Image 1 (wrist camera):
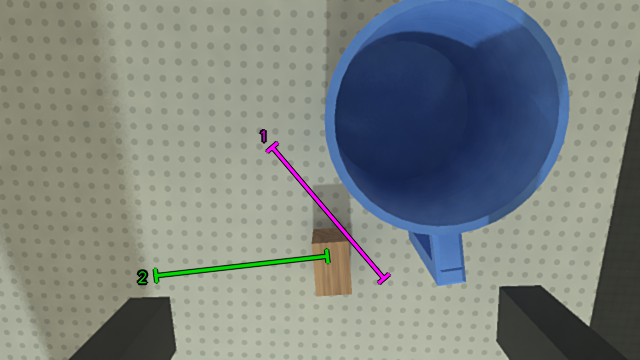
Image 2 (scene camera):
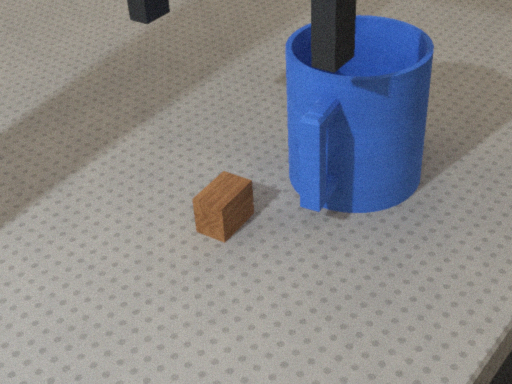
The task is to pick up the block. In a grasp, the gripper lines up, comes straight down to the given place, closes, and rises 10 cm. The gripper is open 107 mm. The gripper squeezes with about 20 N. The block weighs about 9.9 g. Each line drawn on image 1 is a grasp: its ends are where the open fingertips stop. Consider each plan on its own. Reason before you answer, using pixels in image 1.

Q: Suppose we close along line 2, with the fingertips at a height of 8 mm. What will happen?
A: Open fingertips: [155, 275] and [327, 256]
Way in: a finger hits the block at [326, 252].
Answer: A finger hits the block on the way in.

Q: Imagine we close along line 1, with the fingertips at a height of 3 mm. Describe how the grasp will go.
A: Open fingertips: [272, 147] and [383, 278]
Way in: clear.
The fingers overlap it by 22 mm from their tips.
They meet a corner or a slope.
That's too steep for friction to hold.
Answer: It slips out as the fingers close.
